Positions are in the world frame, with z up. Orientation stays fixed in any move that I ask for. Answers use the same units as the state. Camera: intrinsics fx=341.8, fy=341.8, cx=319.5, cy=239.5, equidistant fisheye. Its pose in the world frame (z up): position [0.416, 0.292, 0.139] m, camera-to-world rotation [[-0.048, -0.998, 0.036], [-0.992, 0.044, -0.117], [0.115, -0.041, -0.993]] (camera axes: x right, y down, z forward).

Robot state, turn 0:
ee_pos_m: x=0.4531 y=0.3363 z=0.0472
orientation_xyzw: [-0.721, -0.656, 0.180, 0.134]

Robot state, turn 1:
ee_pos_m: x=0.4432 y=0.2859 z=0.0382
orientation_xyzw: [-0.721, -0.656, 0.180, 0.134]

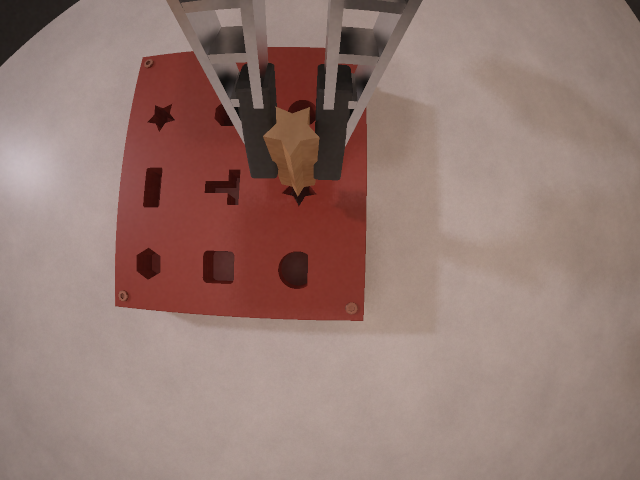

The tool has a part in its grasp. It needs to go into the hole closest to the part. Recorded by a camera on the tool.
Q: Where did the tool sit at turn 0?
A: x=0.4531 y=0.3363 z=0.0472
